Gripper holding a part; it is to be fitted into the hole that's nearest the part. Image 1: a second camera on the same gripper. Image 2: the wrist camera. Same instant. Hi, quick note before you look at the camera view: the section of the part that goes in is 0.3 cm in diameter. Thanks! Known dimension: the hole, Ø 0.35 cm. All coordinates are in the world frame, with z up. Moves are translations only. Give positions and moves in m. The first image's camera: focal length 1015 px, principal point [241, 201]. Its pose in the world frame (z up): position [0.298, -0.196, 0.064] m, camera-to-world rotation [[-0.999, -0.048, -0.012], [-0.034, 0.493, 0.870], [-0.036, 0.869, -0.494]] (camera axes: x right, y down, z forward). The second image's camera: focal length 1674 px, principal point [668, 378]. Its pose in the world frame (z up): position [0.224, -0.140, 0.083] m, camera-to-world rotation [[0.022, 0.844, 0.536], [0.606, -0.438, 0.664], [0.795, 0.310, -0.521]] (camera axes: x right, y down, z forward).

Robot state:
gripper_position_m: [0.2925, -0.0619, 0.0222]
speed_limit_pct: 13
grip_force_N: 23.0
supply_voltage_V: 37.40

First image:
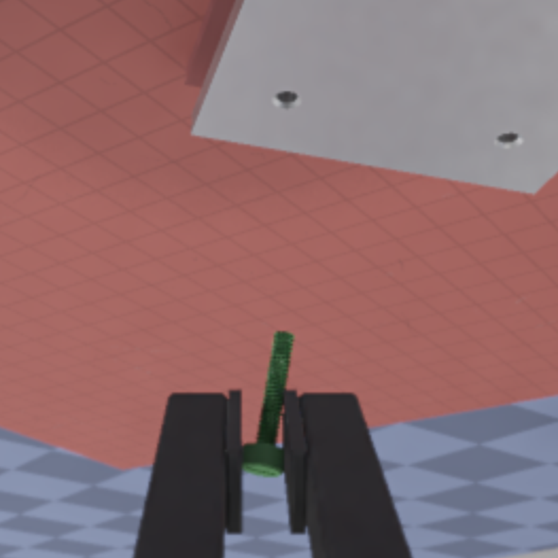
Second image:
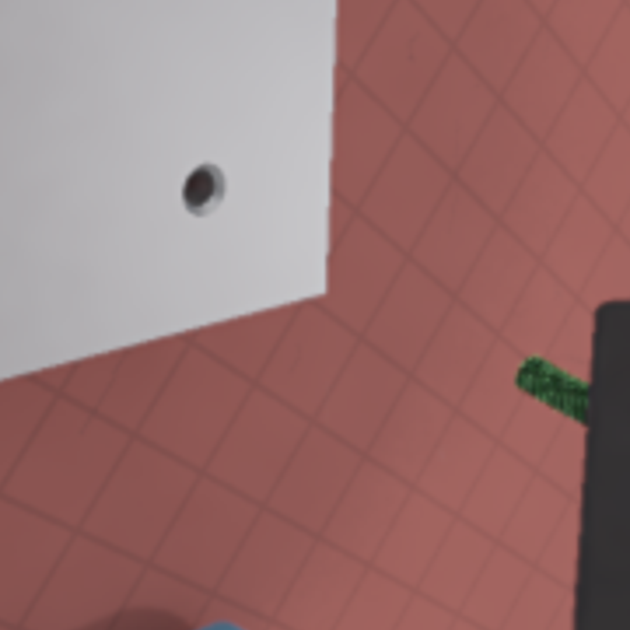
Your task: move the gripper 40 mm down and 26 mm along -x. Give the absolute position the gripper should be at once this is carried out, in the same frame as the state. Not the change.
[0.2665, -0.0619, -0.0178]

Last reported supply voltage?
37.40 V
